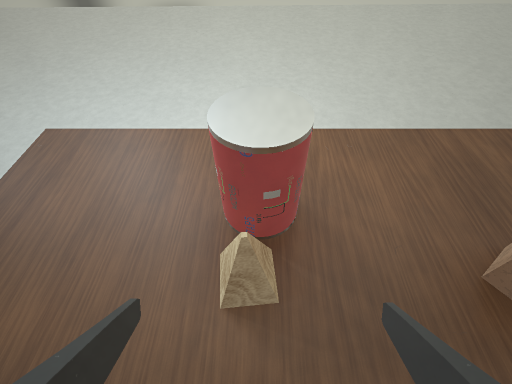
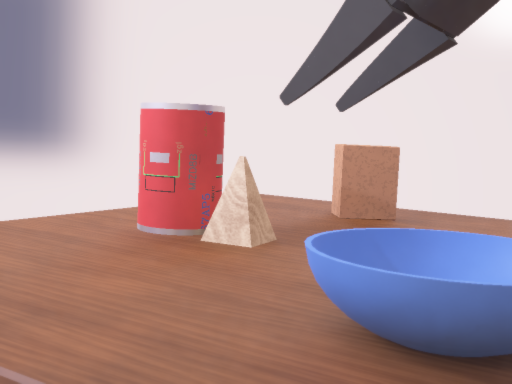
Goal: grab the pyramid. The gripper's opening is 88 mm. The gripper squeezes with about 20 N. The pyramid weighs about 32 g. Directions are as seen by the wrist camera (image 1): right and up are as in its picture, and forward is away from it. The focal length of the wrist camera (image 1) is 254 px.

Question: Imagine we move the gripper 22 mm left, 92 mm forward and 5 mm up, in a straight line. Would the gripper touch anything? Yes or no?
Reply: No
